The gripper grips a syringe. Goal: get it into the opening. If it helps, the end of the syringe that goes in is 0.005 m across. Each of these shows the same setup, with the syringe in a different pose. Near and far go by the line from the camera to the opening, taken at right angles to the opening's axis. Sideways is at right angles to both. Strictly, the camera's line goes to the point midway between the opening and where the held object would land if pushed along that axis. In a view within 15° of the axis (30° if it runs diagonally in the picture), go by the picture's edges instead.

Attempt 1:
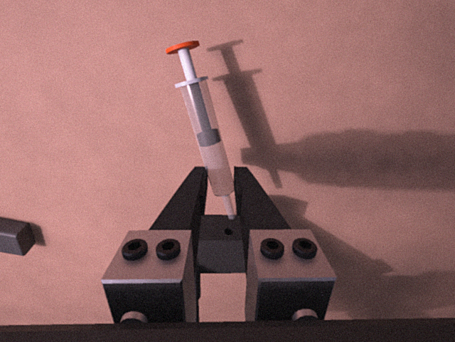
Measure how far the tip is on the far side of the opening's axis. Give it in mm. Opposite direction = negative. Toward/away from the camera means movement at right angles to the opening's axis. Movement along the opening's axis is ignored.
2.5

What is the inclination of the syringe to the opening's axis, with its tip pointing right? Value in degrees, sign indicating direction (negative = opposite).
16

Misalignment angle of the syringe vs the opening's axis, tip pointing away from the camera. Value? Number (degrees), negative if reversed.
-13
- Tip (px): [231, 217]
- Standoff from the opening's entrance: 10.2 mm

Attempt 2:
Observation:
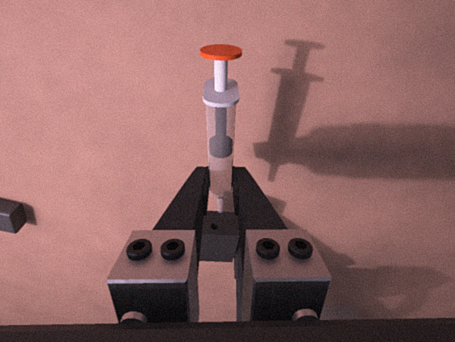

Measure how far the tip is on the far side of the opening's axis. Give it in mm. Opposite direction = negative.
-1.5

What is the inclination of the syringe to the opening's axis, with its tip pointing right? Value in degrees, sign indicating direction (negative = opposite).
6

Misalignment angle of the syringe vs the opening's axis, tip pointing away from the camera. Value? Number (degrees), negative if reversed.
3
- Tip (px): [220, 210]
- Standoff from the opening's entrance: 20.0 mm

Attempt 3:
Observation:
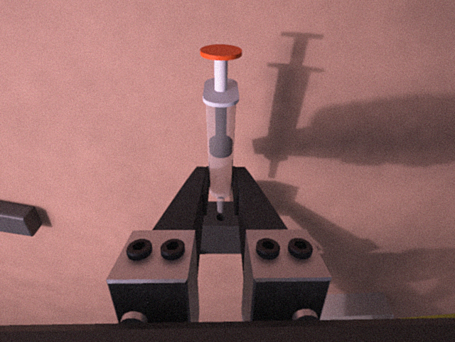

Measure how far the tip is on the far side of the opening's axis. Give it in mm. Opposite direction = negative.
0.0

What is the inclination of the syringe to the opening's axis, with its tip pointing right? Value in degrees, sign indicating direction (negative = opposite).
0

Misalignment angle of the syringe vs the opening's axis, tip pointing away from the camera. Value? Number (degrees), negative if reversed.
0
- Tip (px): [220, 210]
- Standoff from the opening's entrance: 7.4 mm

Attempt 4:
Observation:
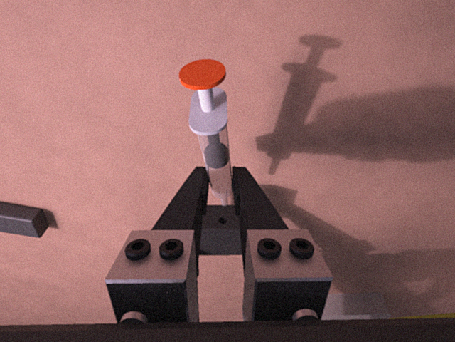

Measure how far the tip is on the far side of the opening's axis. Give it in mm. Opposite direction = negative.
2.8

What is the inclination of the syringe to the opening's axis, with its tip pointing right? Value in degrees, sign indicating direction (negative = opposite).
5

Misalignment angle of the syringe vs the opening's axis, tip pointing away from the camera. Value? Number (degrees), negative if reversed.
13
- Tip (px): [224, 203]
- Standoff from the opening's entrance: 15.0 mm

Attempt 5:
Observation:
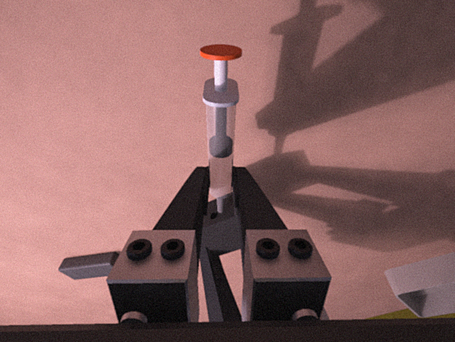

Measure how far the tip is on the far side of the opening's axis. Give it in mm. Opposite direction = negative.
-3.4

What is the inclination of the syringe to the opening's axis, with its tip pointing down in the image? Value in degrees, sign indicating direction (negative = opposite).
25

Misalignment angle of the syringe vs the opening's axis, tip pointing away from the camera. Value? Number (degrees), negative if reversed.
20
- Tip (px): [220, 210]
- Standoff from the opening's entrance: 1.6 mm

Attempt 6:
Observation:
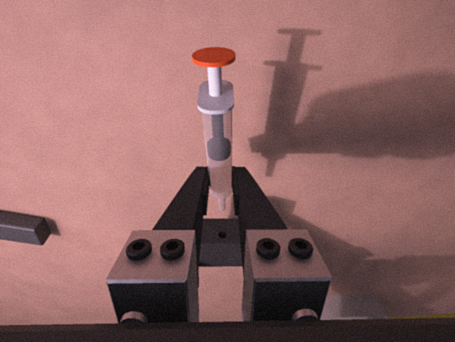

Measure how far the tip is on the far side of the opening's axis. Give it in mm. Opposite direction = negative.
4.3

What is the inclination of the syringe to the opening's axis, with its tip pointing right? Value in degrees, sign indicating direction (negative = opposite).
2

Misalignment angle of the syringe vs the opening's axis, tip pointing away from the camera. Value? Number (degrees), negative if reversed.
2
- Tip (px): [222, 208]
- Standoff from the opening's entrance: 25.1 mm

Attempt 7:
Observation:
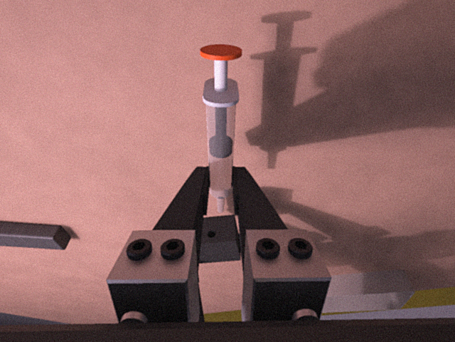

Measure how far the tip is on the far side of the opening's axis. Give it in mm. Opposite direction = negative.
0.9

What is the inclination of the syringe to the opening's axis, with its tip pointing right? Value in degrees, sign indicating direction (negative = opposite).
-11

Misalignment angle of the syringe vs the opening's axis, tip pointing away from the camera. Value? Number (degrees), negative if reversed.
-3
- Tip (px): [220, 210]
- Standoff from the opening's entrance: 23.1 mm

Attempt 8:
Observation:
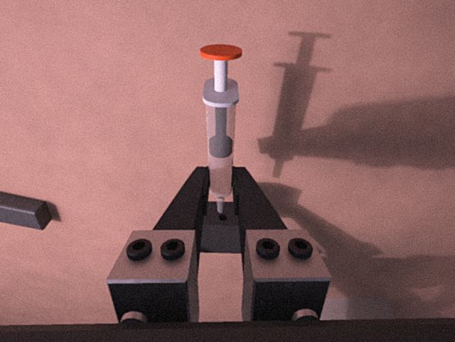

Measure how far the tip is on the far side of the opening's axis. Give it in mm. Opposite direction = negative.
-2.3

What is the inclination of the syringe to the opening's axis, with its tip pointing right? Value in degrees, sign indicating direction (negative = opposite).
0

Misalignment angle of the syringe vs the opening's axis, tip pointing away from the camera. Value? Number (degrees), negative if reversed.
0
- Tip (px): [220, 210]
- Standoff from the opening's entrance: 10.5 mm
